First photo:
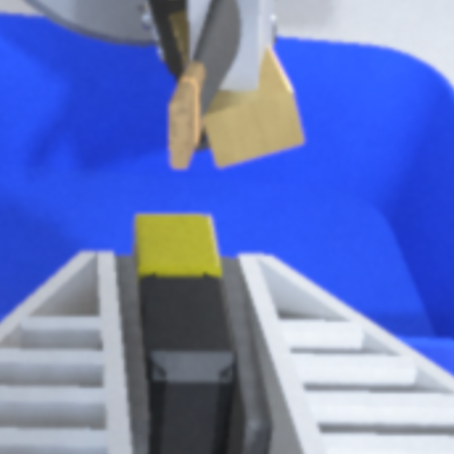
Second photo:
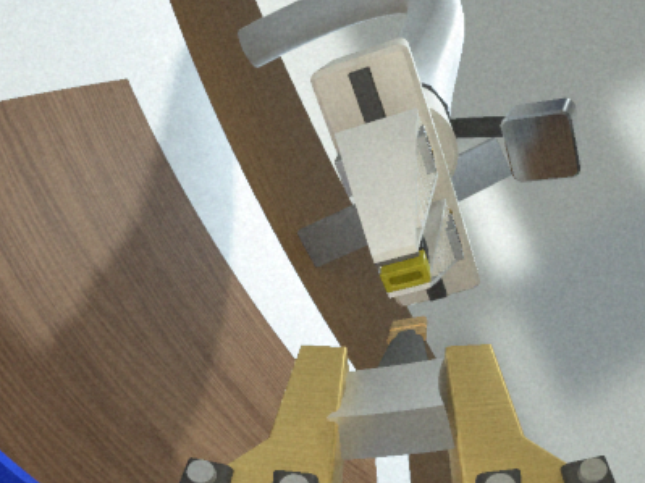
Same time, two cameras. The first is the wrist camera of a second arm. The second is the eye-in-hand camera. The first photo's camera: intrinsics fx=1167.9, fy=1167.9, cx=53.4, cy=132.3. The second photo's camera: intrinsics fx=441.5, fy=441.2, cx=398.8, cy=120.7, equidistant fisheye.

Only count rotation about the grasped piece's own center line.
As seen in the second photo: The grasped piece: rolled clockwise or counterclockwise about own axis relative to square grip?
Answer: Counterclockwise
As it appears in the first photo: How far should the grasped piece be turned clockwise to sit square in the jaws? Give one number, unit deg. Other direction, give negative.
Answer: -12.6
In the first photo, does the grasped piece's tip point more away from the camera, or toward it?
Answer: Toward
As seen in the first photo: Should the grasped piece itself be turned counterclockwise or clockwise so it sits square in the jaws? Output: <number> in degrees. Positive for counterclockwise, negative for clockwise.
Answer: 12.6
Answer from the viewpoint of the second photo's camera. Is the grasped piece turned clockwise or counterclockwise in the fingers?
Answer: Counterclockwise
